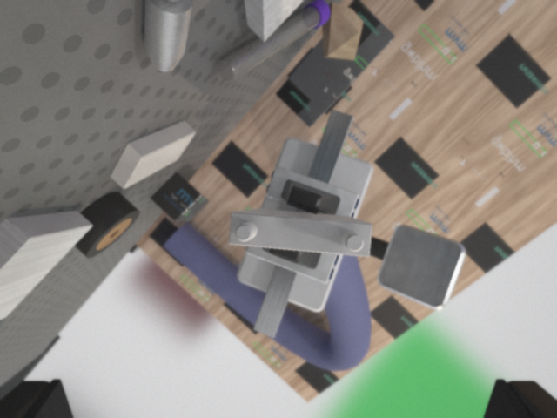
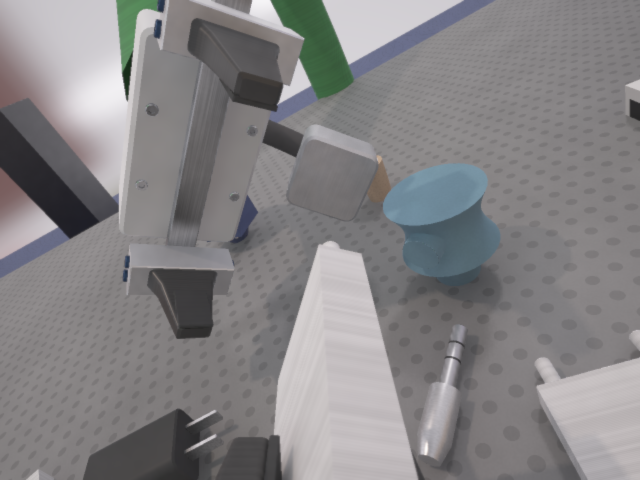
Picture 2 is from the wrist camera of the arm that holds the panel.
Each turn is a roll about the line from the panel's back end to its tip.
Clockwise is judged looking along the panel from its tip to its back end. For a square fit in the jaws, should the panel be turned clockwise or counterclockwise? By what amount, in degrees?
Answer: Clockwise, 15°
